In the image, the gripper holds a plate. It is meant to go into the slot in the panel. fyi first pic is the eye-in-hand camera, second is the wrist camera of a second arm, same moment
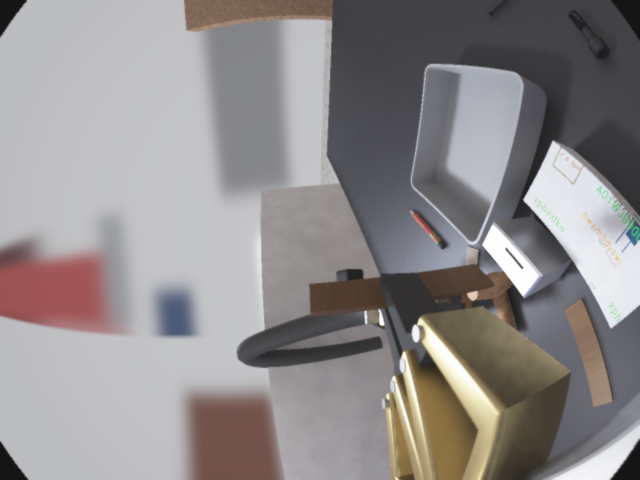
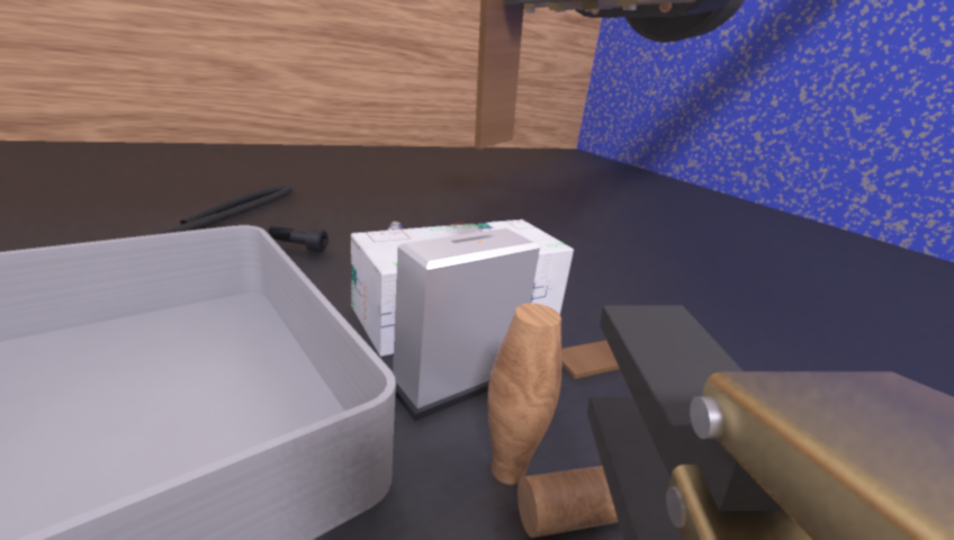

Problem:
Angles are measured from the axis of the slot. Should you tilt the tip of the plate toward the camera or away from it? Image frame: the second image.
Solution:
toward

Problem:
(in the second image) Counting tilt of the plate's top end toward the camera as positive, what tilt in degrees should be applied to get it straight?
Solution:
-6.1°

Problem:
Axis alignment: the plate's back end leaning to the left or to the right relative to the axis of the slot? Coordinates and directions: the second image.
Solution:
Left

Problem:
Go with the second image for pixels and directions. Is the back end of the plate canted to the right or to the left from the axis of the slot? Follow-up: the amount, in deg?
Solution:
3.4 degrees left

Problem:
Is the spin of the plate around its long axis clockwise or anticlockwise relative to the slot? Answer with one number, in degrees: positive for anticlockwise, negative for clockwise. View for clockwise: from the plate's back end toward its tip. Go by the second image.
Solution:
14.4

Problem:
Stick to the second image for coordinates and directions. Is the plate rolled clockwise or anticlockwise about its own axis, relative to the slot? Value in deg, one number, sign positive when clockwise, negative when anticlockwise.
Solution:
-14.4

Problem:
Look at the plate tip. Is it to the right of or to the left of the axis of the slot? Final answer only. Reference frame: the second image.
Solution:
Right

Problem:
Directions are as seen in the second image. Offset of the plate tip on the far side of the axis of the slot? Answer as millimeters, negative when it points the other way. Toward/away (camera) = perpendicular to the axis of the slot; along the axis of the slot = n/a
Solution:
3.0

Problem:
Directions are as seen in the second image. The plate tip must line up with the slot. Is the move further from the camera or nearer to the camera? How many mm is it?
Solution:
3.0 mm nearer
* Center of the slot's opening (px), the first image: (514, 258)
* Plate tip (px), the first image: (483, 274)
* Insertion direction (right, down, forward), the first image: [0.98, -0.12, 0.14]
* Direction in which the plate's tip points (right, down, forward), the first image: [1.00, -0.08, 0.02]
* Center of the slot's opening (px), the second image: (473, 238)
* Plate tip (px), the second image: (494, 143)
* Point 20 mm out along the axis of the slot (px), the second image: (479, 189)
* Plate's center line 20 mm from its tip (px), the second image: (498, 86)
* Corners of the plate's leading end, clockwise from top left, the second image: (474, 147), (507, 138), (512, 139), (479, 149)
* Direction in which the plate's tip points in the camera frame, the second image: [-0.04, 0.86, 0.51]
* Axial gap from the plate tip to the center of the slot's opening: 37.1 mm
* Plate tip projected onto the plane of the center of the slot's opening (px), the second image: (483, 237)
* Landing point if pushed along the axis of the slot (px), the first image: (518, 263)

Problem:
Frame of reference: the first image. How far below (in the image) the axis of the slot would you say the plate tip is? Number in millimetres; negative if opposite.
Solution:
4.0

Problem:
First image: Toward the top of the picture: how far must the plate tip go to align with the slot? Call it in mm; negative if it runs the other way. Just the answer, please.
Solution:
4.0

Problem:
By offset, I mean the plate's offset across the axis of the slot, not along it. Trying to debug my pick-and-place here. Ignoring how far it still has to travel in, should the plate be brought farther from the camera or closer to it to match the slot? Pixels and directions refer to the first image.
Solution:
Farther

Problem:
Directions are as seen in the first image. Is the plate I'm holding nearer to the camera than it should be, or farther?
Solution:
It's nearer than it should be.
